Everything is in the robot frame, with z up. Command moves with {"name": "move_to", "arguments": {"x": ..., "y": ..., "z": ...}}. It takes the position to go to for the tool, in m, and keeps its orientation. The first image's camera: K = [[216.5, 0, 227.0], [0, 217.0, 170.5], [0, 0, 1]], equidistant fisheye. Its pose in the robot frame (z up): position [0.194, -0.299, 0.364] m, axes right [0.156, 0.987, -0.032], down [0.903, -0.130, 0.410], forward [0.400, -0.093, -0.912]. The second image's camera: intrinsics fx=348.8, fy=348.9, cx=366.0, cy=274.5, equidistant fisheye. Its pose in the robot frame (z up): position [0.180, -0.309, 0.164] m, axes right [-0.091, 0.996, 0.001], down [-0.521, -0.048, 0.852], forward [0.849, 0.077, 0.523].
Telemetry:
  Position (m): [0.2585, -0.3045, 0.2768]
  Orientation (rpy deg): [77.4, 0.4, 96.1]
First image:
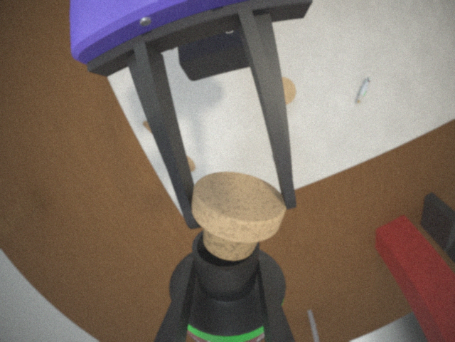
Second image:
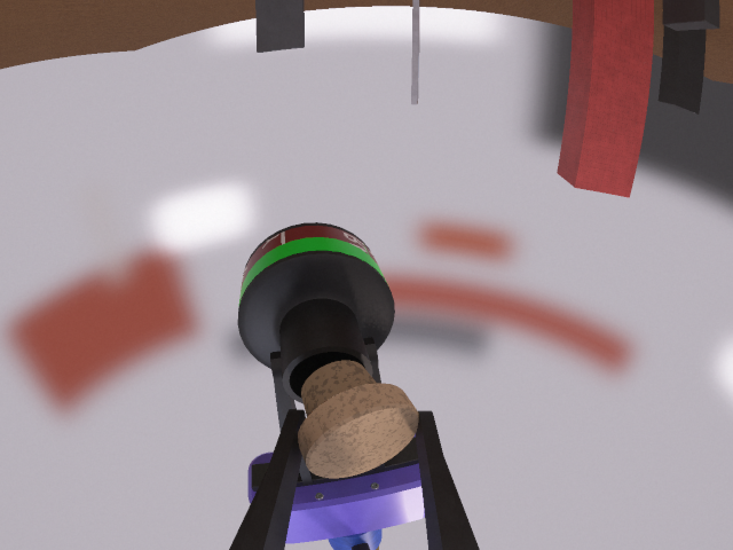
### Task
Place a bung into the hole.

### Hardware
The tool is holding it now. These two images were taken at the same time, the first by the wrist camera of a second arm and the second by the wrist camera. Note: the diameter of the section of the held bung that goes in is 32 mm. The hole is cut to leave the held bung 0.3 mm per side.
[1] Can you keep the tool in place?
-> {"name": "move_to", "arguments": {"x": 0.2585, "y": -0.3045, "z": 0.2768}}

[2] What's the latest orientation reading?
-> [77.4, 0.4, 96.1]

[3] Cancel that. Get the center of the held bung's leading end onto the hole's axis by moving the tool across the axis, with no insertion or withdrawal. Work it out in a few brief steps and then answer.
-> Now at [0.2585, -0.3045, 0.2768]
Move by [-0.0003, -0.0021, -0.0005]
x: 0.2585 - 0.0003 = 0.2582
y: -0.3045 - 0.0021 = -0.3066
z: 0.2768 - 0.0005 = 0.2763
So: {"name": "move_to", "arguments": {"x": 0.2582, "y": -0.3066, "z": 0.2763}}
